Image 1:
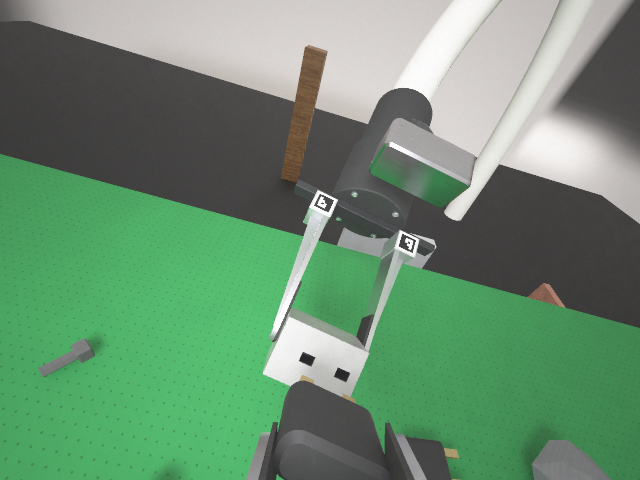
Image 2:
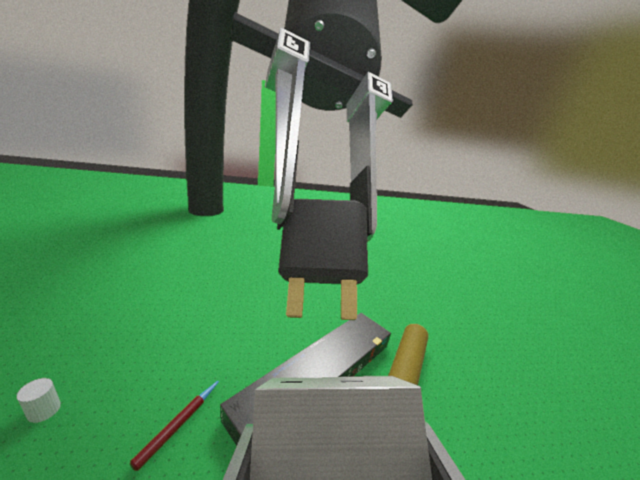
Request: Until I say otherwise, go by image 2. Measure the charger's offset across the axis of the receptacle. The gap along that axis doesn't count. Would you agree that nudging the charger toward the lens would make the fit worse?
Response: No
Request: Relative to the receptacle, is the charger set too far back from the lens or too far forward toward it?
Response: Too far back from the lens, 2.9 mm.
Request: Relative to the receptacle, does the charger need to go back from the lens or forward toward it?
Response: Forward toward the lens, 2.9 mm.
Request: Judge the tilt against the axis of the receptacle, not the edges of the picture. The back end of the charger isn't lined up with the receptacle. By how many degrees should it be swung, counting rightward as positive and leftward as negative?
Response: -3°
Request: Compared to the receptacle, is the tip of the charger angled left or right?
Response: Left.
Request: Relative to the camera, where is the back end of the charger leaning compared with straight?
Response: Away from the camera
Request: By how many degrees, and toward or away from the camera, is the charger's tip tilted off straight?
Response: 4 degrees, toward the camera.
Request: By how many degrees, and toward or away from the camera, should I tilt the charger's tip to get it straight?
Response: 4 degrees, away from the camera.
